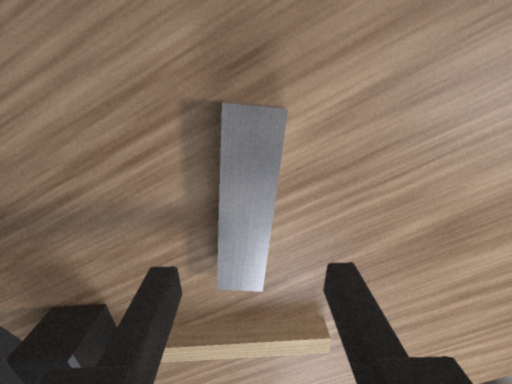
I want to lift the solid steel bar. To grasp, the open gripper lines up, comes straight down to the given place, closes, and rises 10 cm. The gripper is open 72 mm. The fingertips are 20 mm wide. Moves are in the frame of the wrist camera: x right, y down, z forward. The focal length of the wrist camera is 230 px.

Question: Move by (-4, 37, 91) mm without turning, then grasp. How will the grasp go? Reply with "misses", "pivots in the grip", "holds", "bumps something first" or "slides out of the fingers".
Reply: slides out of the fingers

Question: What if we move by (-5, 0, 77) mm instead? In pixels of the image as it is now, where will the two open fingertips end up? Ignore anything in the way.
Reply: (204, 244) and (290, 243)

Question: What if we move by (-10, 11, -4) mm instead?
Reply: (157, 307) and (306, 303)

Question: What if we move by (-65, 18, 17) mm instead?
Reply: (77, 300) and (203, 297)

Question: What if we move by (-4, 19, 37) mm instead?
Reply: (193, 287) and (301, 284)
